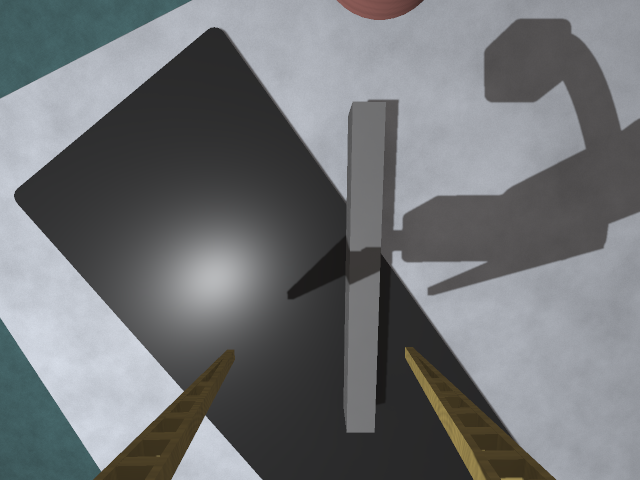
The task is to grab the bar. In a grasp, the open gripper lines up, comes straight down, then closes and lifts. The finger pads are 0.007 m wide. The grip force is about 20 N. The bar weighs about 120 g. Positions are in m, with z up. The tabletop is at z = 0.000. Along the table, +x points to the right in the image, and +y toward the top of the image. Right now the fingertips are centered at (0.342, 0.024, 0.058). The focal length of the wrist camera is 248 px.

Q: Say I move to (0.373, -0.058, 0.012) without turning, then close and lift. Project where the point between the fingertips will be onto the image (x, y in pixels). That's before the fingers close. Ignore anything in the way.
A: (356, 412)

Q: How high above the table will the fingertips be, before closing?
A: 0.012 m

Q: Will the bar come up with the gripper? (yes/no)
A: yes
